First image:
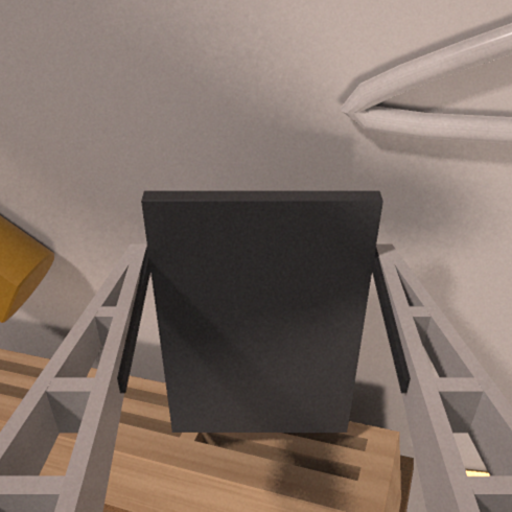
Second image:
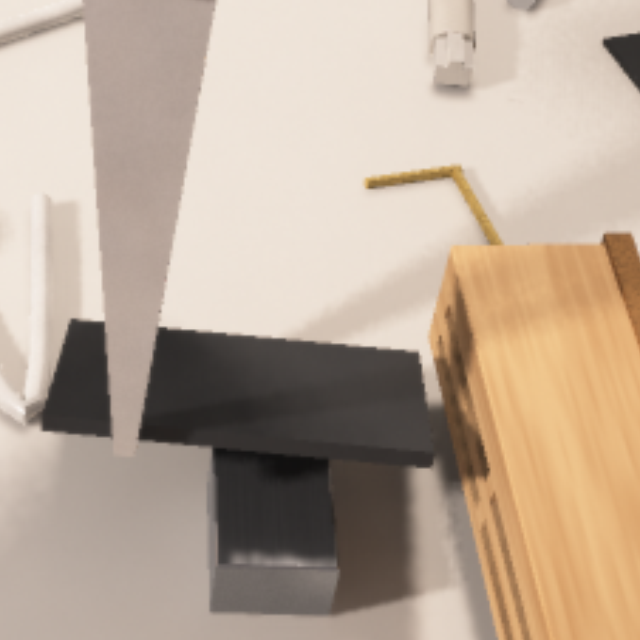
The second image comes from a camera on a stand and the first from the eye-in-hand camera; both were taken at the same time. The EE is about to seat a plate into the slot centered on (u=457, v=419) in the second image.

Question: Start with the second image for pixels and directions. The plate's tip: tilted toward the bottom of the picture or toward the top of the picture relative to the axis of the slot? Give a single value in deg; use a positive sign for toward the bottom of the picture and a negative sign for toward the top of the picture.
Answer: 6
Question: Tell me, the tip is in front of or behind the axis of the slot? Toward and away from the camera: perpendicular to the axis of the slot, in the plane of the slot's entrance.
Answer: In front
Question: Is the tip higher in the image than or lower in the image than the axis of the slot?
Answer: Higher
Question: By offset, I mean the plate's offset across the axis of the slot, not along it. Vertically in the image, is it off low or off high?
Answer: High
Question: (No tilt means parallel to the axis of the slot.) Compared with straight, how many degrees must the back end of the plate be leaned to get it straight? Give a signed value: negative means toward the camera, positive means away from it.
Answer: -6°
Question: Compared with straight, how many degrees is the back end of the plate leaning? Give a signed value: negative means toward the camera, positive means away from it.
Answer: +6°
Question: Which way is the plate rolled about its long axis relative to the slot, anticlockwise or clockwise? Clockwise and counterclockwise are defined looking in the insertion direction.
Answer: Anticlockwise
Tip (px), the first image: (259, 426)
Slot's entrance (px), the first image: (283, 427)
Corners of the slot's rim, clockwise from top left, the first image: (211, 405), (367, 438), (364, 451), (206, 416)
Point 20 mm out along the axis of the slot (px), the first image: (276, 386)
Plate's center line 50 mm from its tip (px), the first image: (260, 313)
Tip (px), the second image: (425, 406)
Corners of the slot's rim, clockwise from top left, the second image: (440, 332), (480, 499), (476, 512), (437, 345)
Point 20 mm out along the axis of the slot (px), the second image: (376, 420)
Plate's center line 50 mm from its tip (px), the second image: (214, 386)
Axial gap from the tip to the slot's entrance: 10 mm
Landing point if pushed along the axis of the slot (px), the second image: (467, 406)
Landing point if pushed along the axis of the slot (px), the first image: (264, 446)
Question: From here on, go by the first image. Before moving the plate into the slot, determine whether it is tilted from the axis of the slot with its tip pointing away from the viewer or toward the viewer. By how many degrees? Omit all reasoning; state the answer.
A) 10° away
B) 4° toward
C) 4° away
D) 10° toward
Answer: C
